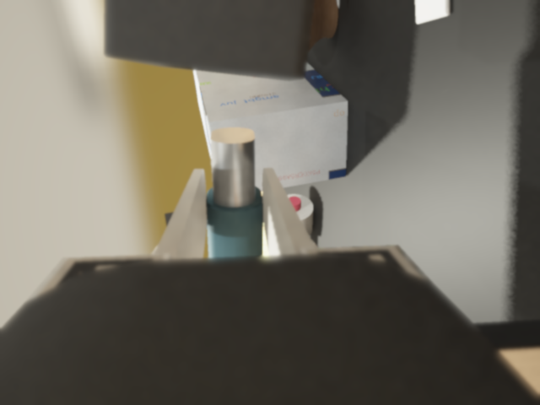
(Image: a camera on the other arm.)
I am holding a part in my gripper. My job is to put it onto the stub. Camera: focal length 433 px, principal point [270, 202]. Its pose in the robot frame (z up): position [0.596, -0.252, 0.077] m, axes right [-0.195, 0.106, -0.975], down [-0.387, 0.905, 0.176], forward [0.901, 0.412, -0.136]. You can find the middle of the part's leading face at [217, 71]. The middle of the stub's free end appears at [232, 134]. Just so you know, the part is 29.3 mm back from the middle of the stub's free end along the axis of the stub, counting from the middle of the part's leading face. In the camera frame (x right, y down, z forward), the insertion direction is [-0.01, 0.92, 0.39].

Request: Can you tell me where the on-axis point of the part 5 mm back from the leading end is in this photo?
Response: [219, 38]

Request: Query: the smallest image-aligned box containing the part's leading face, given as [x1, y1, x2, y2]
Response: [99, 56, 306, 81]

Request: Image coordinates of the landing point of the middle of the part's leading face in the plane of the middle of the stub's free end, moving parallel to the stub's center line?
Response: [223, 235]

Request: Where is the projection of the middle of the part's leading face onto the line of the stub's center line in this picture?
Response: [230, 44]

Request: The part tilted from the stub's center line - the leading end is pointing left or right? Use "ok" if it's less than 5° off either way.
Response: Left

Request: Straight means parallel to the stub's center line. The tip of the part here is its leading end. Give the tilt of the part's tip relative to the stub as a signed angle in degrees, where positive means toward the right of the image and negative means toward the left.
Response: -7°

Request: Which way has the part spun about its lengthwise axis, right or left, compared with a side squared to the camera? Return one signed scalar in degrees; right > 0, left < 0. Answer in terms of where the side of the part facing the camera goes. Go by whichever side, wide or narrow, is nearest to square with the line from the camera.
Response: -6

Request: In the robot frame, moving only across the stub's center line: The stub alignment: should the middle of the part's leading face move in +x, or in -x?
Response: +x

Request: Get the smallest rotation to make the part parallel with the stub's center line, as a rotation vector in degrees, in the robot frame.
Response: [-7, 1, -7]

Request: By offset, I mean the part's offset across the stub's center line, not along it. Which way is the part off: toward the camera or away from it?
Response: Toward the camera, 74.6 mm.

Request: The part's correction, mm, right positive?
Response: 2.9 mm

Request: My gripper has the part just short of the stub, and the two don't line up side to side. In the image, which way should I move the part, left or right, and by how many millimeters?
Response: Right, 2.9 mm

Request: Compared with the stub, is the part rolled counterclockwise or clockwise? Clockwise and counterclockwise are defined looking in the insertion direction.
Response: Clockwise

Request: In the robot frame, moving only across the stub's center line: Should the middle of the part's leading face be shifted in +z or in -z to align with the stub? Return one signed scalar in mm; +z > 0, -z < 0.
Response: -10.3

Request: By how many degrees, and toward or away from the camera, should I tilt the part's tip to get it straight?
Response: 7 degrees, away from the camera.

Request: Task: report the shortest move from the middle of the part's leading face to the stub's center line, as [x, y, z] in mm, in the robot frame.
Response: [73.9, 1.2, -10.3]
